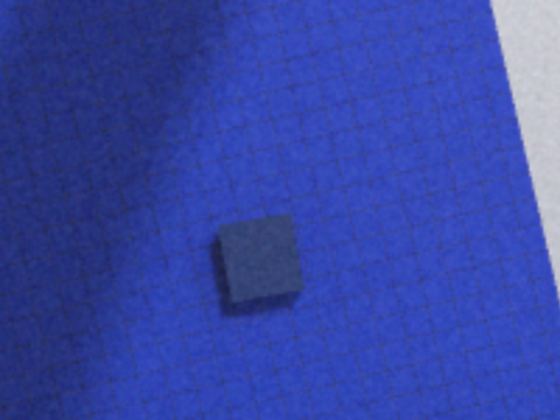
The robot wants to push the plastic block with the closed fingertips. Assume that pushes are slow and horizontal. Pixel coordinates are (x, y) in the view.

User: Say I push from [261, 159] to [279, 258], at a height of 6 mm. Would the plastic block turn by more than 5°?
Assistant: Yes
